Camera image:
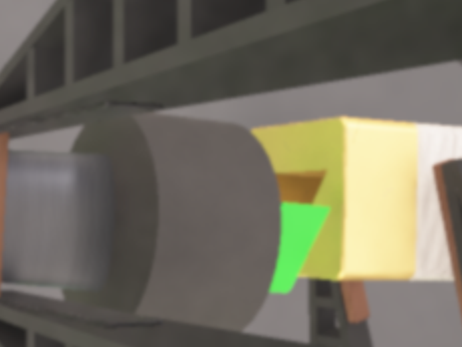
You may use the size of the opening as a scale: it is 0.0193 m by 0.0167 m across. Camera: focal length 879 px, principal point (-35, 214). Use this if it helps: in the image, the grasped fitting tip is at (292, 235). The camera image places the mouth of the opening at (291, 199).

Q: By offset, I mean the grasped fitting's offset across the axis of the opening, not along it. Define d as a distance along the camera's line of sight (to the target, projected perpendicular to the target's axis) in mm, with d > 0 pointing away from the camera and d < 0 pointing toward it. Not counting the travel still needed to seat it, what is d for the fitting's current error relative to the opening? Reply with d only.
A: -12.0
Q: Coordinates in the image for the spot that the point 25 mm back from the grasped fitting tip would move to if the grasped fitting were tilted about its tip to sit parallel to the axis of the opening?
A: (180, 233)
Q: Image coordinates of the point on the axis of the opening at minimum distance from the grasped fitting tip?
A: (250, 197)
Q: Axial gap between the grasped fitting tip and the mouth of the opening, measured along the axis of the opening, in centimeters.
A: 1.03 cm
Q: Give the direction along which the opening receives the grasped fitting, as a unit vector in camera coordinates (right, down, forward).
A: [0.93, 0.02, 0.37]
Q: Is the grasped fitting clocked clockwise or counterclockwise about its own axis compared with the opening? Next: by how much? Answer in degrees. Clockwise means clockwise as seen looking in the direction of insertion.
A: 0 deg
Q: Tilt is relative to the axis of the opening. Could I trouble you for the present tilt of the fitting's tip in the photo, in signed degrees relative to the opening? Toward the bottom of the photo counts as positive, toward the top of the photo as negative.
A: +2°
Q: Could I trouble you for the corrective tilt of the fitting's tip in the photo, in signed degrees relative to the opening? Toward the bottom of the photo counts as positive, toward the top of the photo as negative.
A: -2°
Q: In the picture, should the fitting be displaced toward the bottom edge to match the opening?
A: No
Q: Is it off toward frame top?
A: No
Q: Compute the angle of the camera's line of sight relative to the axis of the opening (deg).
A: 48
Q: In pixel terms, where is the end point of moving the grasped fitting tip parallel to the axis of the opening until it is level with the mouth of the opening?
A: (335, 236)
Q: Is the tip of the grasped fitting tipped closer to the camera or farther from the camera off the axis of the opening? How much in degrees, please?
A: 2 deg farther
